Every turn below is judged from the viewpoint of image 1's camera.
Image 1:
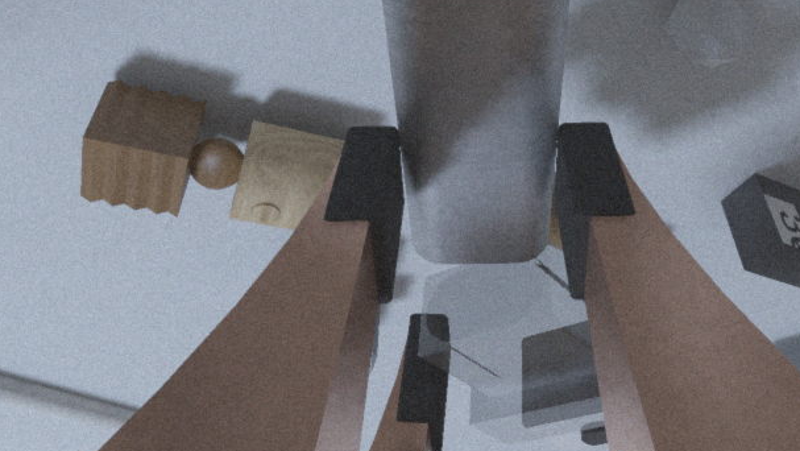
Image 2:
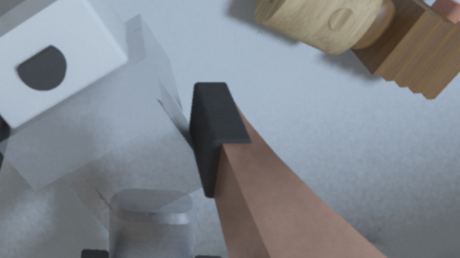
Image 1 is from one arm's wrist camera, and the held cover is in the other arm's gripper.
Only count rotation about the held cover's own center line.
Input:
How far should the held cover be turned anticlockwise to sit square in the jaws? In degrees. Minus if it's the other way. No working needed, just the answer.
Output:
-1.5
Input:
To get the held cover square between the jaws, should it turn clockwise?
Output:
Yes
